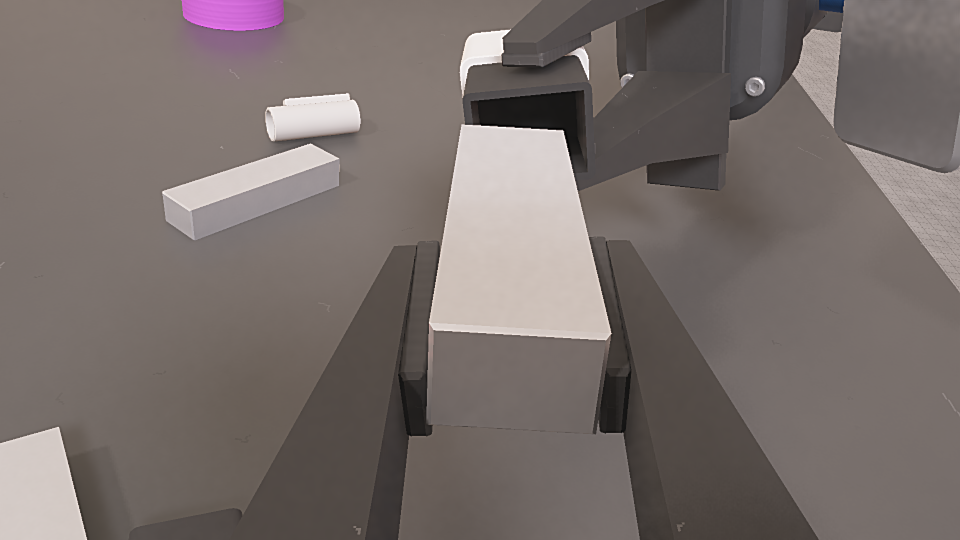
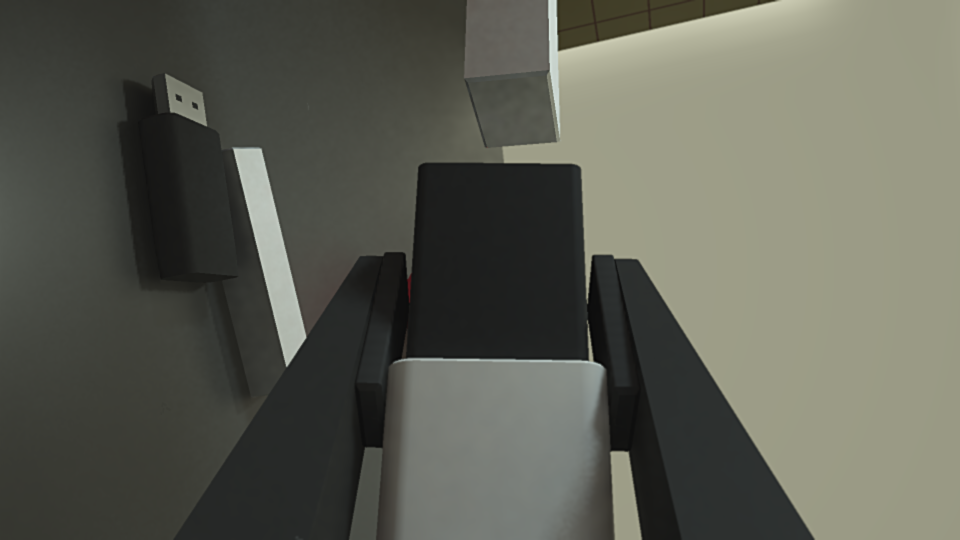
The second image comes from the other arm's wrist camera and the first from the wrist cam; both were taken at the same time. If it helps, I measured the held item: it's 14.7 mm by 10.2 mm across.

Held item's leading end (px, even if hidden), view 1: (509, 160)
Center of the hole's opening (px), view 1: (530, 137)
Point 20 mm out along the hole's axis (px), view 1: (534, 178)
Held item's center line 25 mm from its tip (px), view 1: (511, 228)
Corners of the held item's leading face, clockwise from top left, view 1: (464, 126), (559, 132), (553, 192), (461, 187)
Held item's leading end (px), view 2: (514, 114)
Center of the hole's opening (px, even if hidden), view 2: (499, 214)
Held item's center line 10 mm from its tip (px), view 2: (515, 51)
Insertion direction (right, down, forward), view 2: [-0.02, 0.90, -0.43]
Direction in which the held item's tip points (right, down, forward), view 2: [-0.02, 0.90, -0.43]
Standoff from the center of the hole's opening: 16.3 mm
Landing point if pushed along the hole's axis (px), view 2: (514, 228)
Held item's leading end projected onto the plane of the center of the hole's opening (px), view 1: (509, 128)
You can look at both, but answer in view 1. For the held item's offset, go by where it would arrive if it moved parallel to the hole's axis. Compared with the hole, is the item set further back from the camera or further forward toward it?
Further forward
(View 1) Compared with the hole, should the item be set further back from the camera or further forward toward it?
Further back
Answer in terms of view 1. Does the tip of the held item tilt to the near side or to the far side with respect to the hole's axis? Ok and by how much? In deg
0 deg
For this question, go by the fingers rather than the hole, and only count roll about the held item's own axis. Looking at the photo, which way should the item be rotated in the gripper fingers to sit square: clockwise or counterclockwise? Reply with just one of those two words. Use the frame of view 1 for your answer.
counterclockwise
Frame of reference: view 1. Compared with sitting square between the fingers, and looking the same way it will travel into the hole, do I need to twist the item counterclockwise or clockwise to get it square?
counterclockwise
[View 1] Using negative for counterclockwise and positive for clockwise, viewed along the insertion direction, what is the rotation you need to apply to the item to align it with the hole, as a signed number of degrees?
-9°
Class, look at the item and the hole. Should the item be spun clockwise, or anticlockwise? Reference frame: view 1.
anticlockwise
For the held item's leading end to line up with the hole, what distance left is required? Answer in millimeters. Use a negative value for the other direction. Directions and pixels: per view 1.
-3.4
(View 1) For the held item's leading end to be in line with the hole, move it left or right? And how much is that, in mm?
Right, 3.4 mm
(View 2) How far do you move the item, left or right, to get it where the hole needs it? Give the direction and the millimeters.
1.8 mm left
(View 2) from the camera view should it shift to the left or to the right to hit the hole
to the left
